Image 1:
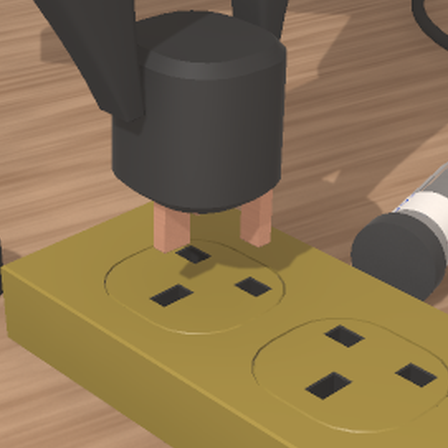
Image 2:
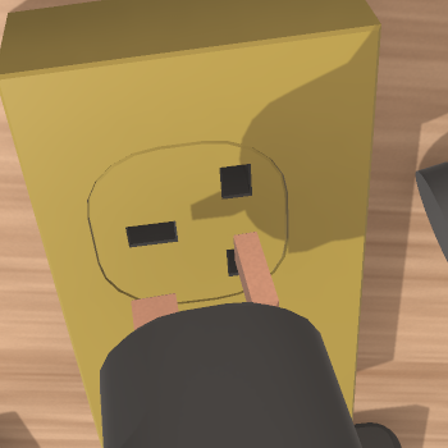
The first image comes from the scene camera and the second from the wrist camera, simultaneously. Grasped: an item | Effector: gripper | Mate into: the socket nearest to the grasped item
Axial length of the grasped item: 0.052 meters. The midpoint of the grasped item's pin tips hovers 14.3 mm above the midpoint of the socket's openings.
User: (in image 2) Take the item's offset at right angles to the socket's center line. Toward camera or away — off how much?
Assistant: 1.5 mm away from the camera.
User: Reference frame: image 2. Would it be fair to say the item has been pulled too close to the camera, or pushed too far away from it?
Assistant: pushed
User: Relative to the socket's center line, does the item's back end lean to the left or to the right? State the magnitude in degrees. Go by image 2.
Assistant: Right, 3°
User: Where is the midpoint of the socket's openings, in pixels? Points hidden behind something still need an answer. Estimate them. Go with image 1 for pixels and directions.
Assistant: (194, 284)
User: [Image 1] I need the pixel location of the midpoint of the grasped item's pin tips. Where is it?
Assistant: (195, 237)
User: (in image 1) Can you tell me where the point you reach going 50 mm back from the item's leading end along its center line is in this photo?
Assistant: (199, 42)
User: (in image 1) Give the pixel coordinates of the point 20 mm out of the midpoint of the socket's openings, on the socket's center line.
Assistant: (192, 213)
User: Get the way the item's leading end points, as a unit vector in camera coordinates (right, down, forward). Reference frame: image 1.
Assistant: [-0.04, 0.88, 0.47]
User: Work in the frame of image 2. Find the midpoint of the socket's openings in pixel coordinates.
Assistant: (190, 229)
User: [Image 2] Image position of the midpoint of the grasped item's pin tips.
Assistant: (195, 295)
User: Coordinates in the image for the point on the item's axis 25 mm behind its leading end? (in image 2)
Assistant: (223, 430)
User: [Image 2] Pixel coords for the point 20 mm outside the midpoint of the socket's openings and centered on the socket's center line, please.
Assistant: (202, 316)
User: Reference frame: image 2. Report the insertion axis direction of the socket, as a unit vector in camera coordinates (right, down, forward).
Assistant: [-0.05, -0.55, 0.84]
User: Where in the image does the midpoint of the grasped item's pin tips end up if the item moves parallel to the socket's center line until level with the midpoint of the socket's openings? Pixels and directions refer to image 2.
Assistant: (187, 235)
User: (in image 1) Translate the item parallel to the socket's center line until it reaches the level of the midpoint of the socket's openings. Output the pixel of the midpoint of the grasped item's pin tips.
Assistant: (196, 287)
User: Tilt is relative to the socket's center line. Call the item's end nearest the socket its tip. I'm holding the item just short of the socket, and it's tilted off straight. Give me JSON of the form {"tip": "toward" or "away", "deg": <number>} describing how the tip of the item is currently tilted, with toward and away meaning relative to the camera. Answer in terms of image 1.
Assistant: {"tip": "toward", "deg": 2}
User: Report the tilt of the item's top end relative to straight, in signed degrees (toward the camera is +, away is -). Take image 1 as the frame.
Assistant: -2°
